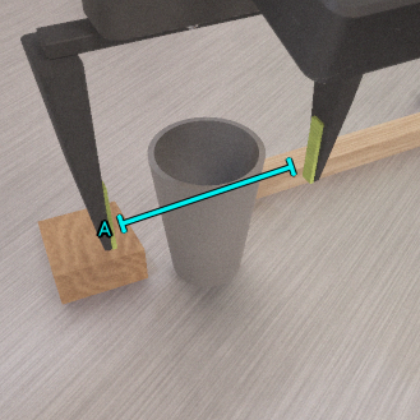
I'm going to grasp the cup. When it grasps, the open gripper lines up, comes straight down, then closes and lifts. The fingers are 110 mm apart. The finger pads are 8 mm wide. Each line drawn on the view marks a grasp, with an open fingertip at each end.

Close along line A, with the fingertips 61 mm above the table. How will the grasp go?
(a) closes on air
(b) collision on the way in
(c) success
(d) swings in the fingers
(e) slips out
c
